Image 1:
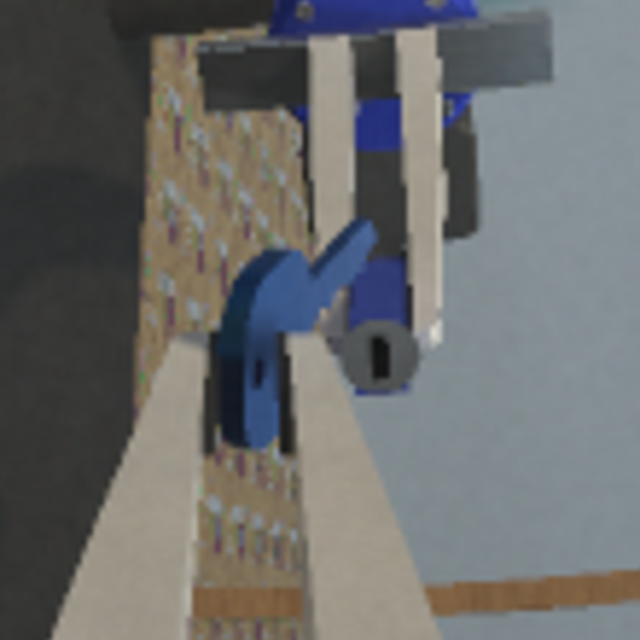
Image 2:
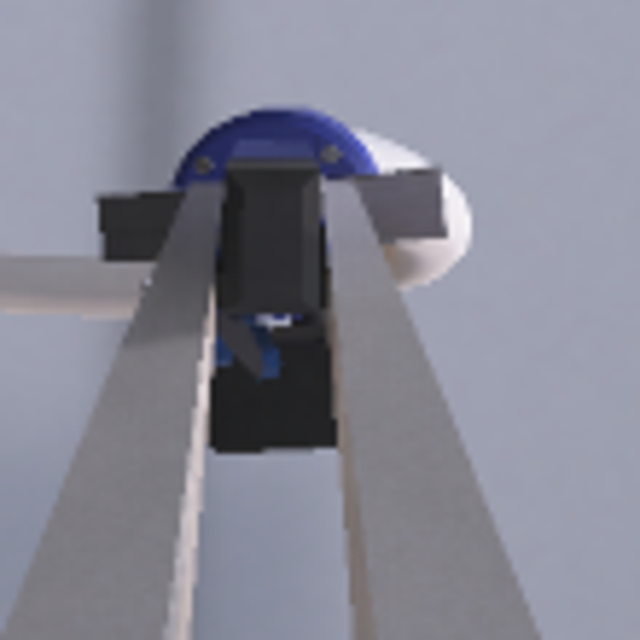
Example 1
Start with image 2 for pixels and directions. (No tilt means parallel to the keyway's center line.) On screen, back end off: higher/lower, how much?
Higher, 2°

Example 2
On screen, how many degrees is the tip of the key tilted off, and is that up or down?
2°, down

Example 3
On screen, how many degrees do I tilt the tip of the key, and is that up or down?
2°, up

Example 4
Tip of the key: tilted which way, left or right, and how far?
15° to the right

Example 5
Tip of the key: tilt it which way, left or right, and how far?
15° to the left

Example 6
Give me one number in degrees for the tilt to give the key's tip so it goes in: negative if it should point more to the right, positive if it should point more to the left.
+15°

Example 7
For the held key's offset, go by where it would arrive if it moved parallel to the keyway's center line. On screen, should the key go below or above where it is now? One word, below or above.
above

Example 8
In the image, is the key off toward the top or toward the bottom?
Bottom
